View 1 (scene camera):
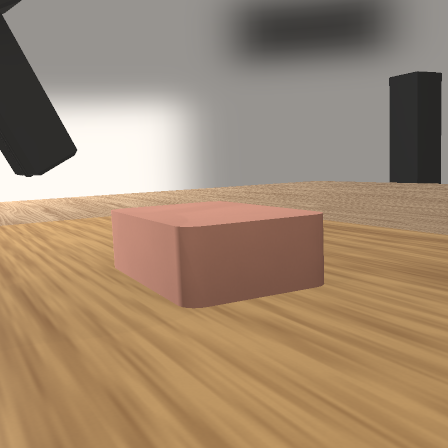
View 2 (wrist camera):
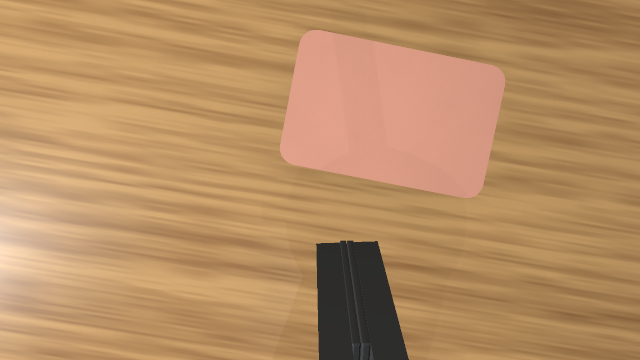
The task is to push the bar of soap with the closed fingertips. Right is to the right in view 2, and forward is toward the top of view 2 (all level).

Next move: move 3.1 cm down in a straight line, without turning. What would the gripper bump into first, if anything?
Nothing
